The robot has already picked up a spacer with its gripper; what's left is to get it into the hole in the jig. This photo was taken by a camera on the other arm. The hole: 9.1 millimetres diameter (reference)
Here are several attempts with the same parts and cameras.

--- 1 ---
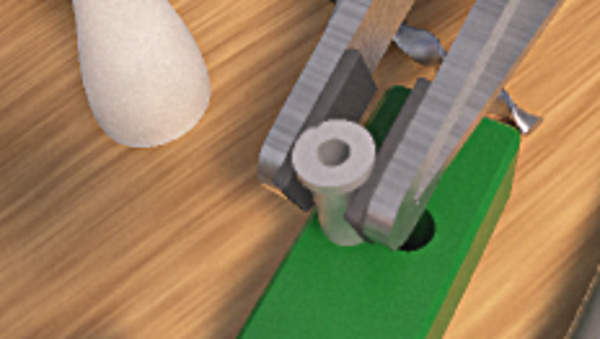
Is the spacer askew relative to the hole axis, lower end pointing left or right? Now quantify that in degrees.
right, 3°

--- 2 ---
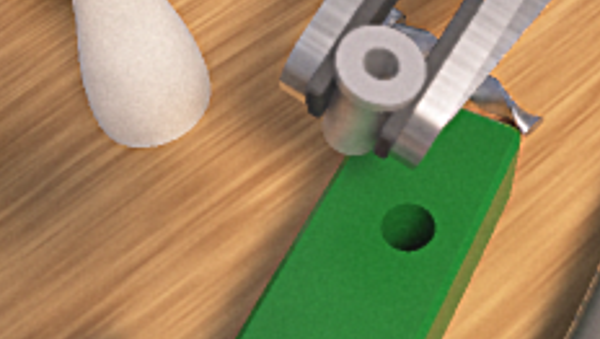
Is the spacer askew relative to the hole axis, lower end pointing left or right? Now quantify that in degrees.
left, 15°
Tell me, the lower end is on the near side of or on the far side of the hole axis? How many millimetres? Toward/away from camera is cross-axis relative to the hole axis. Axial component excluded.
far side, 7 mm

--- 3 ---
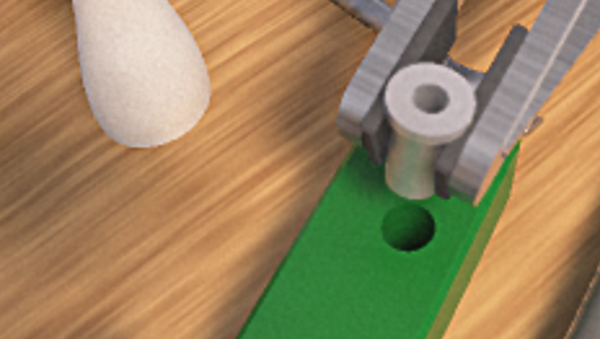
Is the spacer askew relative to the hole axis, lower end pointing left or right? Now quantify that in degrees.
left, 6°
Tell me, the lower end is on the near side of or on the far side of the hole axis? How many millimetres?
far side, 1 mm
